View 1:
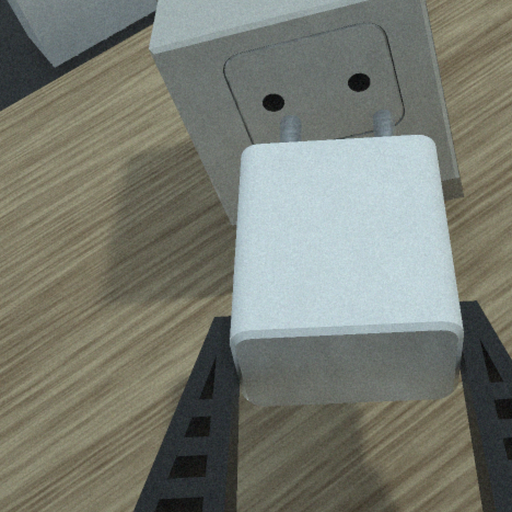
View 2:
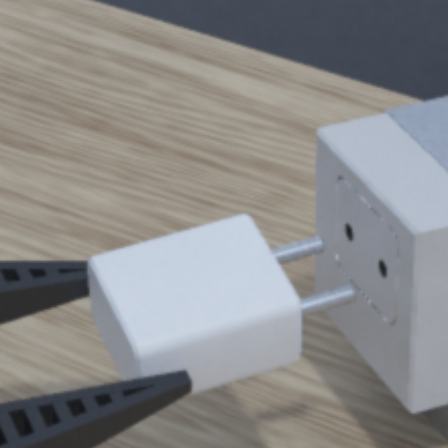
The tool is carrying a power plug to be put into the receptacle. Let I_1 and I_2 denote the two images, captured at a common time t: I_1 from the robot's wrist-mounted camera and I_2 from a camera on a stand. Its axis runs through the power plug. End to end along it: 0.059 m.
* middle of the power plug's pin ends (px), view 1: [336, 118]
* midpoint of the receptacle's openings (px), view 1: [316, 92]
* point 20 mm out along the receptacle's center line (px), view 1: [318, 153]
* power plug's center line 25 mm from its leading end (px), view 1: [340, 209]
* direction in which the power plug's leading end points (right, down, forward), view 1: [0.00, -0.76, 0.65]
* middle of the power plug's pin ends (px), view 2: [337, 268]
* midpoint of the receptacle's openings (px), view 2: [365, 250]
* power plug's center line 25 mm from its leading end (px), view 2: [244, 295]
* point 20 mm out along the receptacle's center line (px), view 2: [293, 268]
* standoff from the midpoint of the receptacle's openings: 9.9 mm
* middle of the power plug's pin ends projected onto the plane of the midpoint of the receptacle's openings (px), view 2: [372, 259]
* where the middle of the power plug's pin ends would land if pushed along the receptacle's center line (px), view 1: [334, 89]

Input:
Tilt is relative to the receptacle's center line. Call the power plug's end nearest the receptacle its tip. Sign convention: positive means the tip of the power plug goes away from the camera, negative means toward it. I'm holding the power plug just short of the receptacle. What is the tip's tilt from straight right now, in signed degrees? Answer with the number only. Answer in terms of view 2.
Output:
-4

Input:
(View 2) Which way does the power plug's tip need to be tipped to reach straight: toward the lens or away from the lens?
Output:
Away from the lens, by 4°.

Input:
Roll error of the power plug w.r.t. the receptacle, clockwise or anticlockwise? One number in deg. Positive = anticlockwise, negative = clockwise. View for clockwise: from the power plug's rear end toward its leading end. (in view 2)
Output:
-11

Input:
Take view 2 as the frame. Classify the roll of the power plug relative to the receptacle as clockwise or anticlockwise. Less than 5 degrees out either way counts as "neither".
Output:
clockwise

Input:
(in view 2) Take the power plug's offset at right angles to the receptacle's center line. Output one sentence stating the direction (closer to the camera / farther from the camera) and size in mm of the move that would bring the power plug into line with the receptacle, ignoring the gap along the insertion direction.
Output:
Move it 3.1 mm farther from the camera.

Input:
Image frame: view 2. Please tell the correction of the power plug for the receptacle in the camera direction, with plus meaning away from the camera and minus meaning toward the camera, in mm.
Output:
+3.1 mm

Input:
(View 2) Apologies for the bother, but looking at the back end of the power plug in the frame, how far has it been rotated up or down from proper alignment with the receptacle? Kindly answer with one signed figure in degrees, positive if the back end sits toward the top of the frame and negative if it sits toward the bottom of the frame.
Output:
-2°

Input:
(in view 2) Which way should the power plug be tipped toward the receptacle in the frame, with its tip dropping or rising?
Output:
dropping

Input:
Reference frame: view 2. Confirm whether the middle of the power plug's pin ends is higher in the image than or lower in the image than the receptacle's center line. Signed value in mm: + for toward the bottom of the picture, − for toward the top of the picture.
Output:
2.6

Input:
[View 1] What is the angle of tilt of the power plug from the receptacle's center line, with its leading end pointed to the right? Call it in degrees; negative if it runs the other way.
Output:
1

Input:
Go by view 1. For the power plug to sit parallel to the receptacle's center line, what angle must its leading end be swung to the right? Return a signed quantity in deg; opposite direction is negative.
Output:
-1
